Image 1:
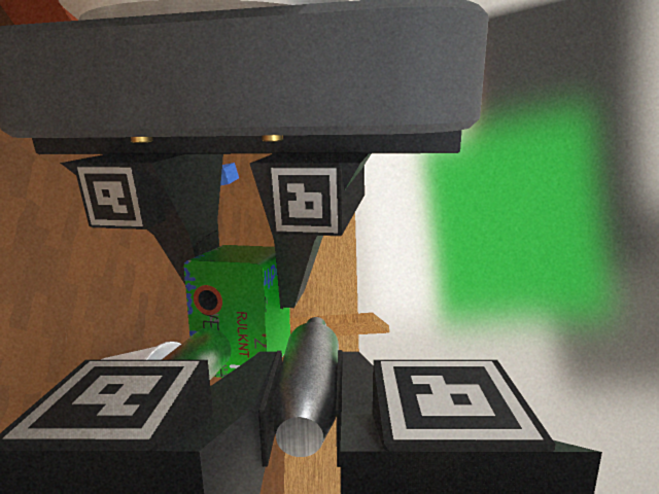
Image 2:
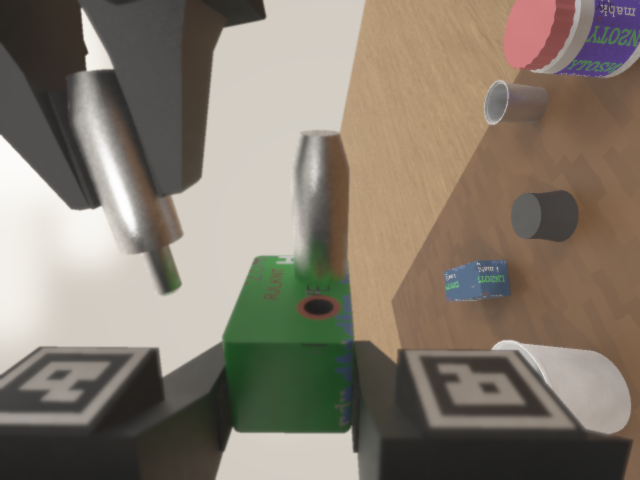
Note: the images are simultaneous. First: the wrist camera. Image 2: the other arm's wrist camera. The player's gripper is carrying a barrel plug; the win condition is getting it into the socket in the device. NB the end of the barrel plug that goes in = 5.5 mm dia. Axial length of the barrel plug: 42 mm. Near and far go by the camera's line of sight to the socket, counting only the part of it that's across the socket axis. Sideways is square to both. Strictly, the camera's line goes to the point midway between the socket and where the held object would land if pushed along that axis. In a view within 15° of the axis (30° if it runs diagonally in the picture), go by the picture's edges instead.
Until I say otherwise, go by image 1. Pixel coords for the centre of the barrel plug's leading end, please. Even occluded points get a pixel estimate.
(316, 325)
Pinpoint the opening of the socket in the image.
(207, 300)
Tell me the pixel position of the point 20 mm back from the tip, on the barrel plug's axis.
(310, 365)
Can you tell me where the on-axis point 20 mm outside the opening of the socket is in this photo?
(164, 328)
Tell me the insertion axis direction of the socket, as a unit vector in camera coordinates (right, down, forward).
[0.19, -0.21, 0.96]
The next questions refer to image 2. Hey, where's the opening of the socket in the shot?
(318, 307)
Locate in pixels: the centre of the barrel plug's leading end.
(169, 291)
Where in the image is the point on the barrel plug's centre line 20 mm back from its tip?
(136, 198)
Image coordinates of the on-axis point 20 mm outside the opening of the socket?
(317, 209)
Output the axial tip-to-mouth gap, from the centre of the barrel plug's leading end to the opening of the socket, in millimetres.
0.5 mm
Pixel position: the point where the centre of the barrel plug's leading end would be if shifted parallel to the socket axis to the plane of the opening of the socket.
(170, 293)
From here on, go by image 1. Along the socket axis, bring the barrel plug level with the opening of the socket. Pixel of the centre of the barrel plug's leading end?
(316, 324)
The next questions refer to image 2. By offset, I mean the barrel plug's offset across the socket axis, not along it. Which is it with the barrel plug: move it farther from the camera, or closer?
Move it closer to the camera, 12.3 mm.
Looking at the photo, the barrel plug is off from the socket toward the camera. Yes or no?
No
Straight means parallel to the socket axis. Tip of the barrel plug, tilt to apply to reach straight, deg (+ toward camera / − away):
-5°
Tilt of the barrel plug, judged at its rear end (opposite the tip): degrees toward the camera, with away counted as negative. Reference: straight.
-5°
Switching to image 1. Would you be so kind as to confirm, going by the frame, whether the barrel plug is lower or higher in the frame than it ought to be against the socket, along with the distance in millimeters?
Lower, 25.2 mm
